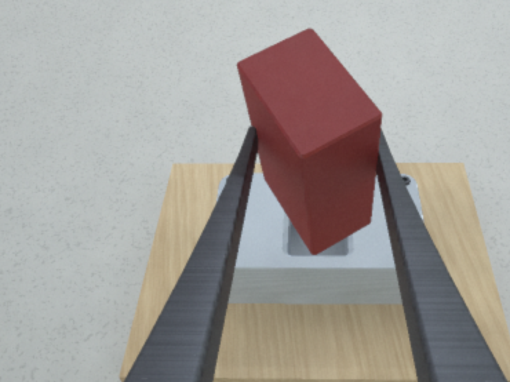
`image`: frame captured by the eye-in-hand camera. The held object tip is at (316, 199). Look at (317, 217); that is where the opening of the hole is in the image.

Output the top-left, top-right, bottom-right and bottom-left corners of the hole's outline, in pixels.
(289, 185), (345, 185), (349, 252), (287, 252)
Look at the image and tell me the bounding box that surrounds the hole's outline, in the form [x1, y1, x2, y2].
[287, 185, 349, 252]
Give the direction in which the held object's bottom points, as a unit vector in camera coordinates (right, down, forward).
[0.06, 0.52, 0.85]
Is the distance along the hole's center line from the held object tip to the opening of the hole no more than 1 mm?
No
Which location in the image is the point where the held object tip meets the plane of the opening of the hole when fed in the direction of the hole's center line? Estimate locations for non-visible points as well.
(316, 259)
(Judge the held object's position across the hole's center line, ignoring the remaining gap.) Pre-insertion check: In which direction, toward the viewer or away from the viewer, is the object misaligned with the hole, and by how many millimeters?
Toward the viewer, 21.2 mm
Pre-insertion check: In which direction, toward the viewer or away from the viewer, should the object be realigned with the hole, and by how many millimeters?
Away from the viewer, 21.2 mm
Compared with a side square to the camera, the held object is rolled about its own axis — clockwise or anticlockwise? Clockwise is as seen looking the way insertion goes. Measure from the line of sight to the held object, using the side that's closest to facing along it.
Anticlockwise
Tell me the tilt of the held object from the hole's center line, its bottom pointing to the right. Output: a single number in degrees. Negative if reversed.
+2
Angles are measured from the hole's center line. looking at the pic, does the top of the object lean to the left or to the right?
left
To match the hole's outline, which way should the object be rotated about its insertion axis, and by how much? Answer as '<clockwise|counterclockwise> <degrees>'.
clockwise 31
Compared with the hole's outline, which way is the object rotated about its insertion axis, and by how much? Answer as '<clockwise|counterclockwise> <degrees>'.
counterclockwise 31
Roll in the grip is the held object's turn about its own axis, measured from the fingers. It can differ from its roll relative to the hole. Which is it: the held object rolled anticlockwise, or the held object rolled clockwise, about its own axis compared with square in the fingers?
Anticlockwise
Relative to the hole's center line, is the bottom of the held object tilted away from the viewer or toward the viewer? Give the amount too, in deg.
Away, 15°
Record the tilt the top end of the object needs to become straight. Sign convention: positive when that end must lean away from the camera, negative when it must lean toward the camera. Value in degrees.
15°
